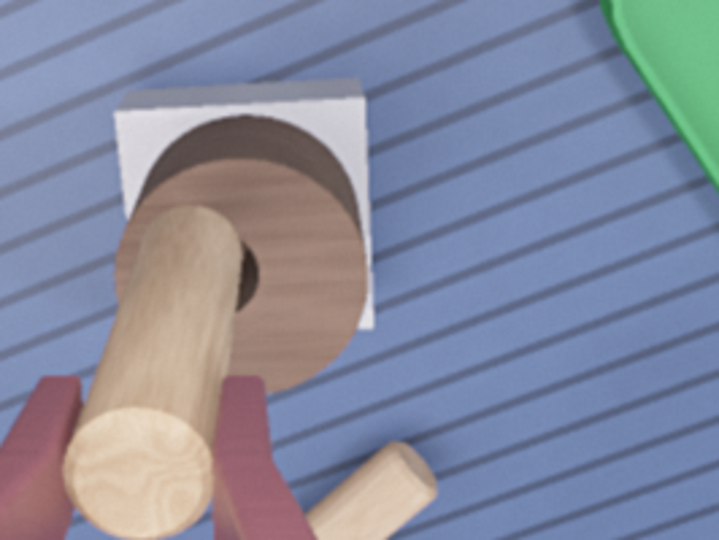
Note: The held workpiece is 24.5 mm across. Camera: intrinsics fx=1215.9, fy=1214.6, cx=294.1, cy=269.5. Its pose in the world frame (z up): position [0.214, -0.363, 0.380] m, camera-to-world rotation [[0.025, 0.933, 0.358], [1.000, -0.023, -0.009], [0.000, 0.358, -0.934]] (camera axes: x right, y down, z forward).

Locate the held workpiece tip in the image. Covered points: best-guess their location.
(191, 250)
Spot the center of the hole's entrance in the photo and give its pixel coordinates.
(212, 274)
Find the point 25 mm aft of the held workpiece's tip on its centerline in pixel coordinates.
(183, 288)
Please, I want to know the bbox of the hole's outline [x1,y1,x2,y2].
[164, 230, 259, 318]
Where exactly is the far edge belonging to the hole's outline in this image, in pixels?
(203, 317)
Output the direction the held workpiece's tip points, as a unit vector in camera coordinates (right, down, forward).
[0.00, -0.35, 0.94]
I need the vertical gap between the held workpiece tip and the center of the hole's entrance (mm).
23.0
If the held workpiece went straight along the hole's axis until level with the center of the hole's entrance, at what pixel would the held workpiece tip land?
(198, 220)
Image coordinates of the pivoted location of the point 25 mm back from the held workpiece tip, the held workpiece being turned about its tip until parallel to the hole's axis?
(183, 288)
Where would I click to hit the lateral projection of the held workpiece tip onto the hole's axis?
(206, 308)
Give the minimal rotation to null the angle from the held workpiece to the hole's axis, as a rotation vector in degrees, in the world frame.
[0, 0, 0]
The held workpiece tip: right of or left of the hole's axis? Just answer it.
Left
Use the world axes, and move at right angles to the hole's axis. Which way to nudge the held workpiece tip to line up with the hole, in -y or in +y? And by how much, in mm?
2.8 mm +y
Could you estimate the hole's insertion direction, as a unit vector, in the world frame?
[0.00, 0.00, -1.00]
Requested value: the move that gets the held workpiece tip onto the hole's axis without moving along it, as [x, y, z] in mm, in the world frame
[15.3, 2.8, 0.0]
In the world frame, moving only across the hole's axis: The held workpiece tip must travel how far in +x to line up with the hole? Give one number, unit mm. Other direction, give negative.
15.3
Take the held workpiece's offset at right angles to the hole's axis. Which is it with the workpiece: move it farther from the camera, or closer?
Move it farther from the camera, 14.2 mm.
